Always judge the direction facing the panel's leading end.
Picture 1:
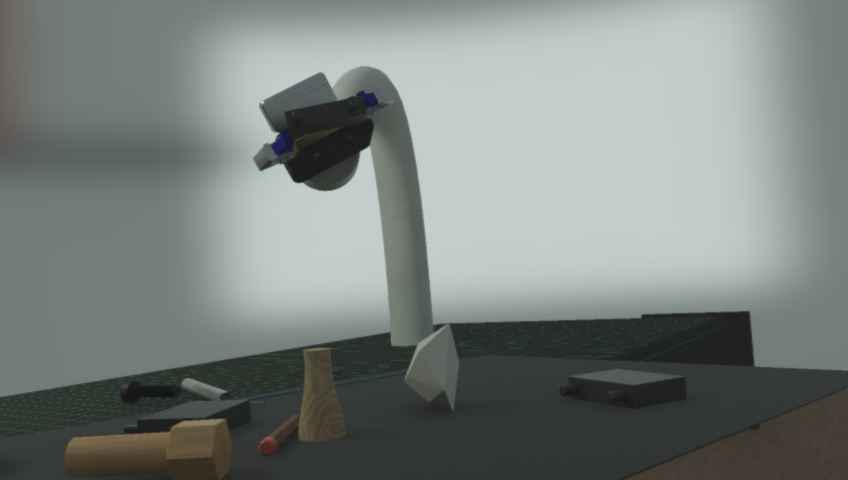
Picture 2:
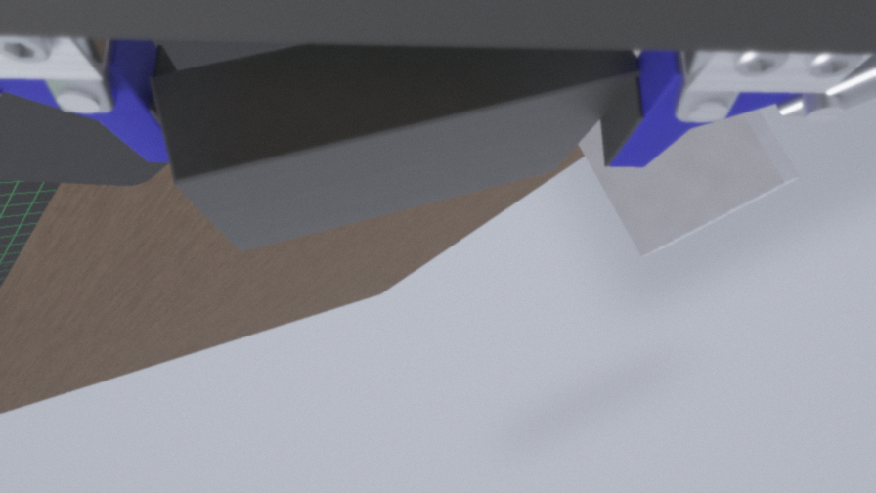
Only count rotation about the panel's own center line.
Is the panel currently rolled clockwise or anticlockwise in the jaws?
Clockwise
